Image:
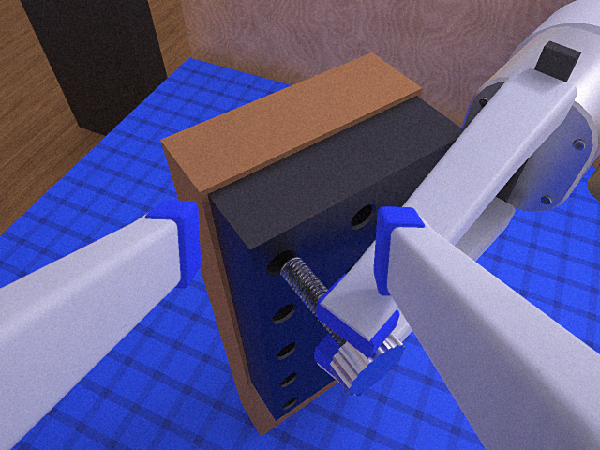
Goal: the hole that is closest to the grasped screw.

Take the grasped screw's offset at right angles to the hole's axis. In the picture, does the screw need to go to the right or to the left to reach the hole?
It needs to go to the left.

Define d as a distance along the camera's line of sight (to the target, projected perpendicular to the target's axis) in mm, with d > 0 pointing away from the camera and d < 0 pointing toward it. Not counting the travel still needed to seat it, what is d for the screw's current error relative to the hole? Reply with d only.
3.6

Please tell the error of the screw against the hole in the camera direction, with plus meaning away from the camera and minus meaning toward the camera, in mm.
+3.6 mm

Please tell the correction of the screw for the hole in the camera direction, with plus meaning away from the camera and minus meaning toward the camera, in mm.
-3.6 mm

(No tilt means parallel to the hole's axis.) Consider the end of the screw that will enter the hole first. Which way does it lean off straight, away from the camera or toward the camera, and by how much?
Away from the camera, 2°
